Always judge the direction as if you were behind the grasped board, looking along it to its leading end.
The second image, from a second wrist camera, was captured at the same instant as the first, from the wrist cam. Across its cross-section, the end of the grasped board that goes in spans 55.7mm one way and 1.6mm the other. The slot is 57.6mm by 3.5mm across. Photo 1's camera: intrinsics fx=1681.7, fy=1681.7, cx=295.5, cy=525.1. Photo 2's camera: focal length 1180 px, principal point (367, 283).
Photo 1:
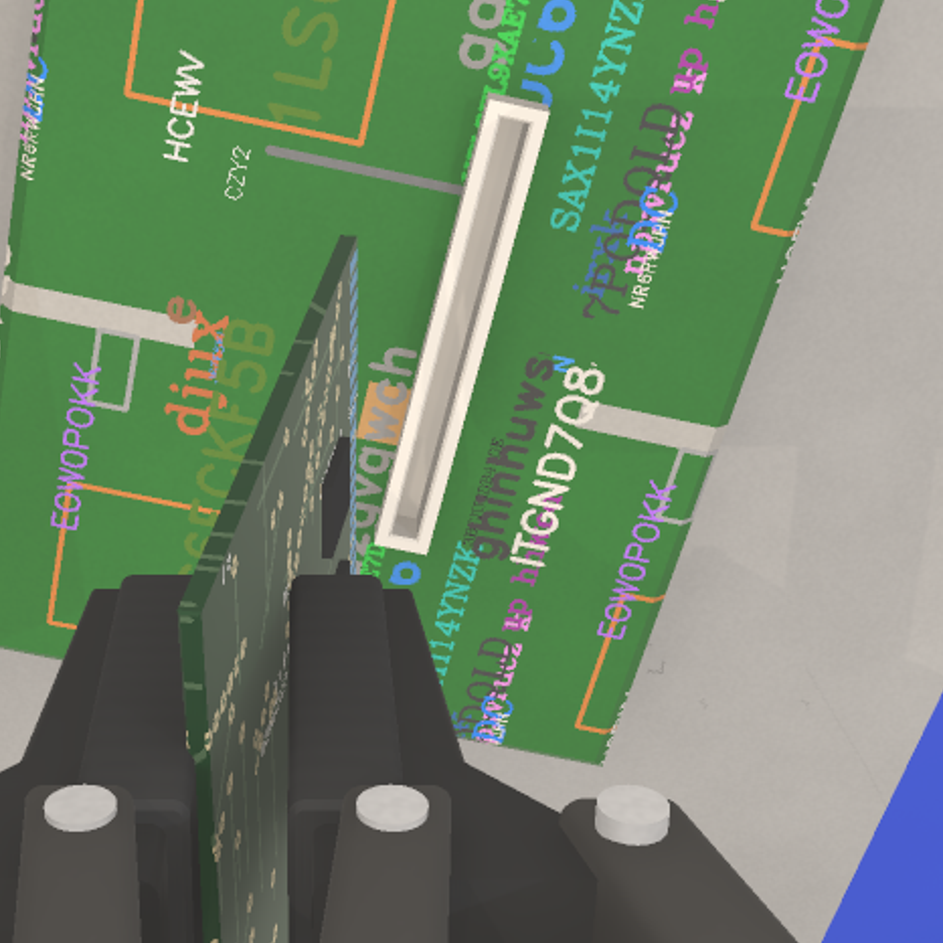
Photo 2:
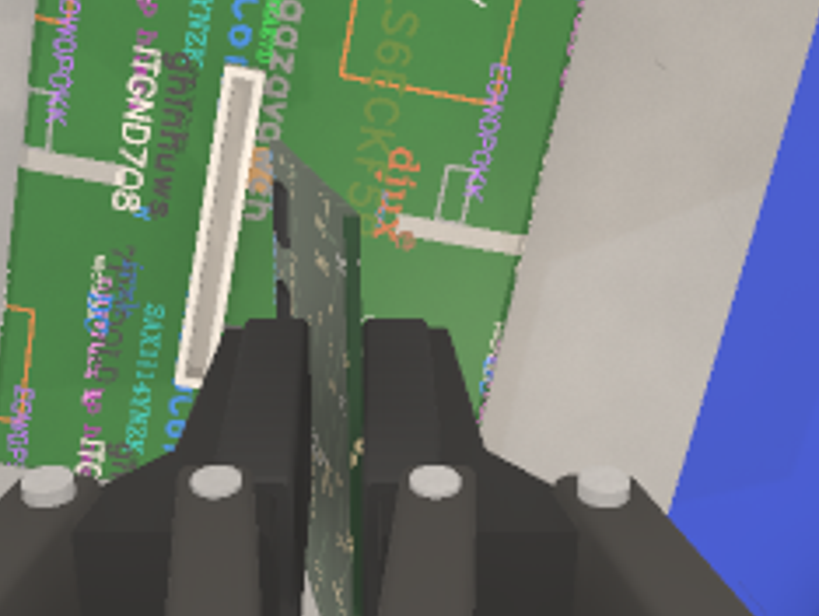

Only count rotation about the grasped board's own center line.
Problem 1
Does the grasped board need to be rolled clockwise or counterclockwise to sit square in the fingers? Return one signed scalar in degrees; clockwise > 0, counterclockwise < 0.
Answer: 1
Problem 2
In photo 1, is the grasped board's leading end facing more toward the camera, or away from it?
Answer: away
